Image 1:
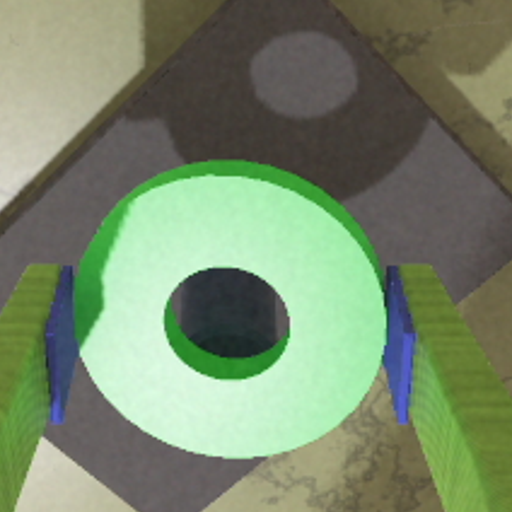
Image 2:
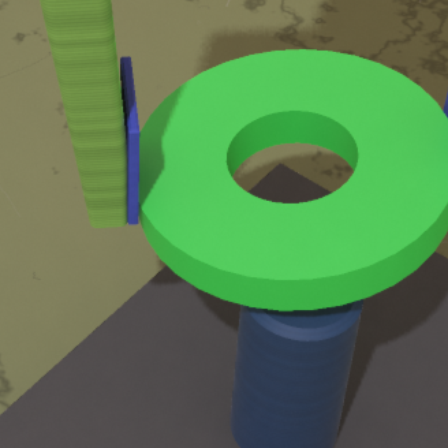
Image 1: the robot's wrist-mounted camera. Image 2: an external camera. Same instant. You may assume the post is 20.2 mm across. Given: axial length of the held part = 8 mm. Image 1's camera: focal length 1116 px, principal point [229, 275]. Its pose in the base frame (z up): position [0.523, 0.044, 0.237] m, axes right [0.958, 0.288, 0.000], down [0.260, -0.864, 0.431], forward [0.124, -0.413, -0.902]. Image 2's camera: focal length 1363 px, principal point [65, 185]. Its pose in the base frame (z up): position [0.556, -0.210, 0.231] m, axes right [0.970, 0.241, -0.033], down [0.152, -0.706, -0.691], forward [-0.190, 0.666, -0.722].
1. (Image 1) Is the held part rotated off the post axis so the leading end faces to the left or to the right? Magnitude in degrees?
right, 7°
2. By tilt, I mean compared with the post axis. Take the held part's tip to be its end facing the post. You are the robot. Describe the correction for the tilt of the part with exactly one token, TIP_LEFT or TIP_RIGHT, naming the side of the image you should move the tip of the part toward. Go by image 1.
TIP_LEFT
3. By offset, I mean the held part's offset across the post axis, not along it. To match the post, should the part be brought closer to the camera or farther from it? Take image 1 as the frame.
Farther
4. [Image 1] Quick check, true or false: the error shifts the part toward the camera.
True
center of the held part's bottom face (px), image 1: [231, 304]
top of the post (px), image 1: [227, 374]
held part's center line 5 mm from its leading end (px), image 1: [228, 317]
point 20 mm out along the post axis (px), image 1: [227, 432]
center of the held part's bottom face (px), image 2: [293, 187]
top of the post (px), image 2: [303, 287]
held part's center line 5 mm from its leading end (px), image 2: [292, 167]
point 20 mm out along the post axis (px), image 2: [315, 206]
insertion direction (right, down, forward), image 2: [0.03, 0.69, 0.72]
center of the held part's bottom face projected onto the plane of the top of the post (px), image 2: [290, 209]
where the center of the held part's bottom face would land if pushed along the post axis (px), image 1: [231, 290]
